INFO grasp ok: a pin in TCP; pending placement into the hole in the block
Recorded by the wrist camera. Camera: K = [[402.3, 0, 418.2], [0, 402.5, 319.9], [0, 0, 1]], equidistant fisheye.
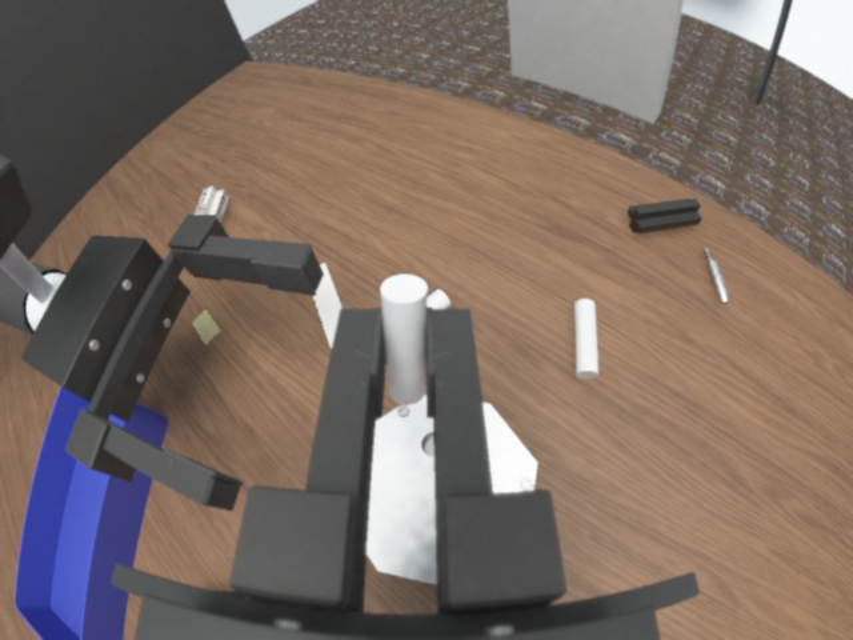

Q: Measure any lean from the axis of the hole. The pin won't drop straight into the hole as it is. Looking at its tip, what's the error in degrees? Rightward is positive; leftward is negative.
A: -9°
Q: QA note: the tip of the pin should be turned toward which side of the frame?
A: Right
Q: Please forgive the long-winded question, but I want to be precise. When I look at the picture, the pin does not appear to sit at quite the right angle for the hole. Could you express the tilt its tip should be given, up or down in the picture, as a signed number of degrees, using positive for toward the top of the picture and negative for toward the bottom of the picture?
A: +19°
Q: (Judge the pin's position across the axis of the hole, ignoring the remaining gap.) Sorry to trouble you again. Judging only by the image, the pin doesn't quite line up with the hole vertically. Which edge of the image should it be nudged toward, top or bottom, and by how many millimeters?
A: Bottom, 6 mm
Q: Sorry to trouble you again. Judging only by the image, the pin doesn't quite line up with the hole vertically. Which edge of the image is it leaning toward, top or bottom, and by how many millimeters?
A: Top, 6 mm
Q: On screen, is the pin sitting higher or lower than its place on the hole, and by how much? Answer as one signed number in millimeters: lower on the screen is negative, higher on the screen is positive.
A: +6 mm
